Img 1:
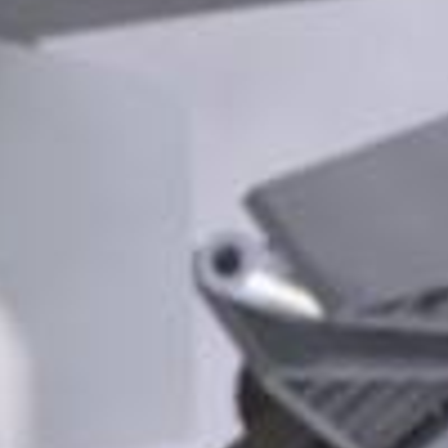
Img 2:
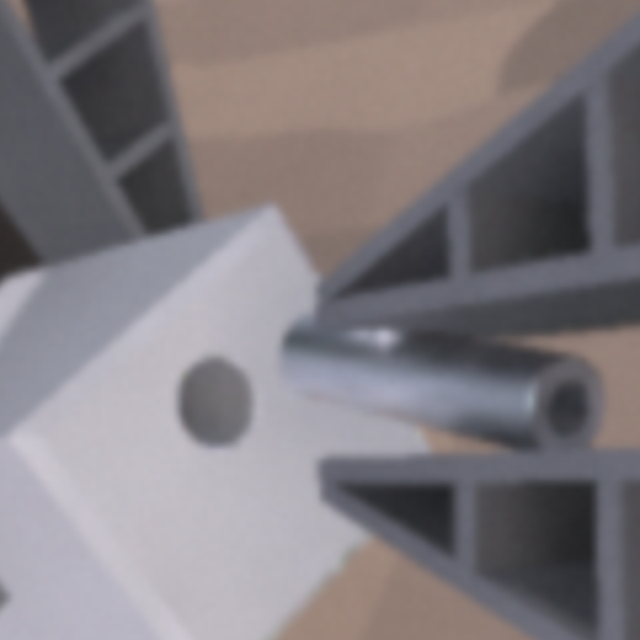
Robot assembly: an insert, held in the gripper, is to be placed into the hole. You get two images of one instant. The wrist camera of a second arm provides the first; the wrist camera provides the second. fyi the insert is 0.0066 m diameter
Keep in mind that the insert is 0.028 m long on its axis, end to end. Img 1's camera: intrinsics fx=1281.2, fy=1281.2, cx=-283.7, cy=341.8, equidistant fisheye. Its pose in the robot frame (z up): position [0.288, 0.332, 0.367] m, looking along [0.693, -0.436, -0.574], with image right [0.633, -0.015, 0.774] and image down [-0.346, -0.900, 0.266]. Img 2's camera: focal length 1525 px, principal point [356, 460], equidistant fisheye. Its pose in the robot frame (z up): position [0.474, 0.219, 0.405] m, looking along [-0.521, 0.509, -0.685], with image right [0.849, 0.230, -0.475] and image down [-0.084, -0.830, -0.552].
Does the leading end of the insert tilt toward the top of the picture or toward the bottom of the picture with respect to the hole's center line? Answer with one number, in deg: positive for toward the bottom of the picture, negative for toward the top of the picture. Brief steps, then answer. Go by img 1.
Leading end at [226, 261]
20 mm back along its center line: [289, 289]
If it were straight, that would be at [310, 266]
The difference has a component of 23.5 px toward the bottom of the picture
At about 8.52 px/mm, that's 23.5 / 8.52 = 2.8 mm
Its rear end leans asin(2.8 / 20) = 8° that way, so its leading end points toward the top of the picture
=> -8
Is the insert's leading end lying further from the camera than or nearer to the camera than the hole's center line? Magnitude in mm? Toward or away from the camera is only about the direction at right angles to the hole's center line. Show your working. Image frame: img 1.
Img 1: leading end at [226, 261], hole at [119, 266]
Img 2: leading end at [316, 355], hole at [219, 402]
Let g be the gap along the axis, d the offset away from img 1's camera, and s the offset downward in img 1
s ≈ -1.0 mm
In img 1 it looks 11.5 mm out along the axis: 0.58 g - 0.82 d - 0.01 s = 11.5
In img 2 it looks 7.6 mm out along the axis: 0.53 g + 0.52 d - 0.67 s = 7.6
Solving: g = 15.8 mm, d = -2.8 mm
=> nearer, 2.8 mm
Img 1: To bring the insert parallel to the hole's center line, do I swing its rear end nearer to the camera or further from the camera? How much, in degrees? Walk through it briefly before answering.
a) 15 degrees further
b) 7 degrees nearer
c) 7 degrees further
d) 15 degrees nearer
Leading end at [226, 261]
20 mm back along its center line: [289, 289]
If it were straight, that would be at [310, 266]
The difference has a component of 18.4 px further from the camera
At about 7.33 px/mm, that's 18.4 / 7.33 = 2.5 mm
Its rear end leans asin(2.5 / 20) = 7° that way, so its leading end points nearer to the camera
=> b
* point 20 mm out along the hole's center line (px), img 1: [222, 271]
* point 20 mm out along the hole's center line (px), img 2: [362, 389]
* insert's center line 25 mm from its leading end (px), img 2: [541, 402]
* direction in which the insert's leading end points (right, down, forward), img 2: [-0.58, -0.17, 0.80]
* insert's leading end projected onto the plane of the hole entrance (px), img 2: [206, 368]
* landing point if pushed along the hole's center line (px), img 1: [143, 256]
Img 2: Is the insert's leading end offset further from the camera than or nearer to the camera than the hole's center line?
nearer
